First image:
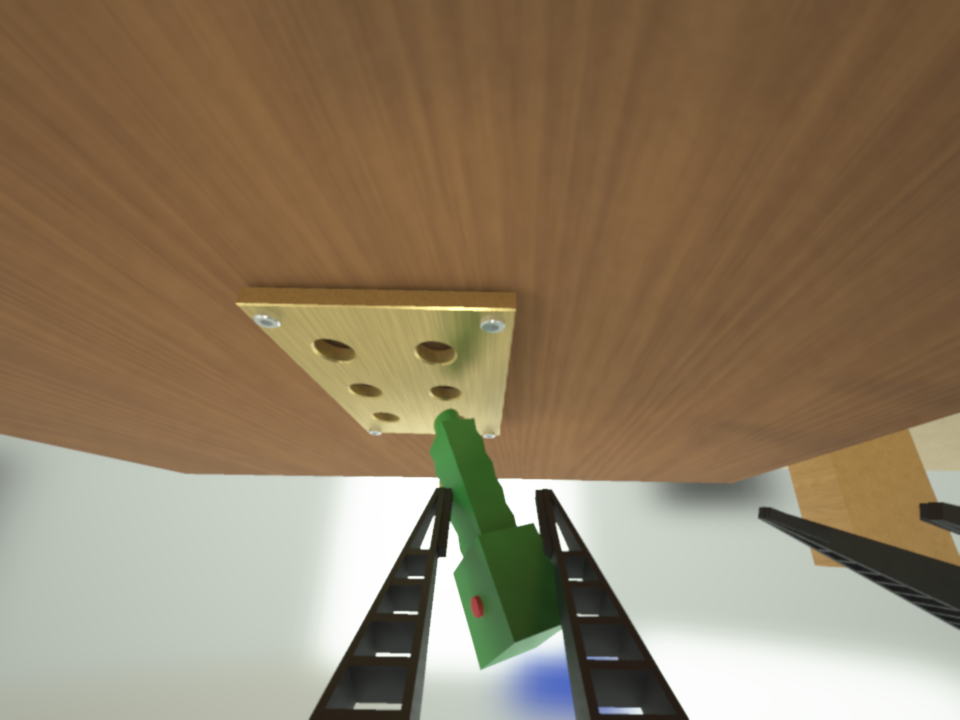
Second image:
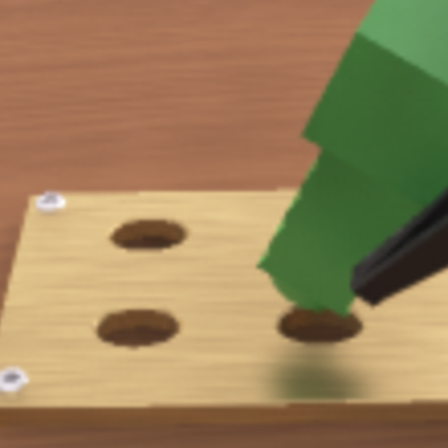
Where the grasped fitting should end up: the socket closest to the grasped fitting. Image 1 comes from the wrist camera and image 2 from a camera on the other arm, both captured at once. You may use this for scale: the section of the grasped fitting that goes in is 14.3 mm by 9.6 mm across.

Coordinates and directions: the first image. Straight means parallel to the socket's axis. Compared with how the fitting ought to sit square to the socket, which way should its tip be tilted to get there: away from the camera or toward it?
Toward it

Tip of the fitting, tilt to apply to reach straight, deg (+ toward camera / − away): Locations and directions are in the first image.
20°

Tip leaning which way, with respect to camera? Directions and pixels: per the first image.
Away from the camera.

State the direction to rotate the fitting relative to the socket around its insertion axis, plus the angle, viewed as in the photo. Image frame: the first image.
counterclockwise, 22°

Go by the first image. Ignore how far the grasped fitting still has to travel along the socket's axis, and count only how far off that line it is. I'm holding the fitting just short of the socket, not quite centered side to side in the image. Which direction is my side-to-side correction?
Leftward.

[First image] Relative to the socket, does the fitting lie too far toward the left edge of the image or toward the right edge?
It lies too far toward the right edge.

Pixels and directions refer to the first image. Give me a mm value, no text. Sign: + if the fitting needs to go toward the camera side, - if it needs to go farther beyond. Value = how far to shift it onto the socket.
3.3

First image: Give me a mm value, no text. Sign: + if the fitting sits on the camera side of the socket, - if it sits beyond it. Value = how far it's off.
-3.3

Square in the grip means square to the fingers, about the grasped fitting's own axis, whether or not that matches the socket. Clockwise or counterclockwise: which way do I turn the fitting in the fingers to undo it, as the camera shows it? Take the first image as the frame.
counterclockwise

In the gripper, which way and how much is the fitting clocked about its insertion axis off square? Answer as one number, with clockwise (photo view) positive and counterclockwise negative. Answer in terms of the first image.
19°

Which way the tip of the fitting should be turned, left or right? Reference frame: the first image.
It should be turned to the right.

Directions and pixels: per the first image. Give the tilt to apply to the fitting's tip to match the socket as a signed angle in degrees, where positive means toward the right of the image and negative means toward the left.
+20°
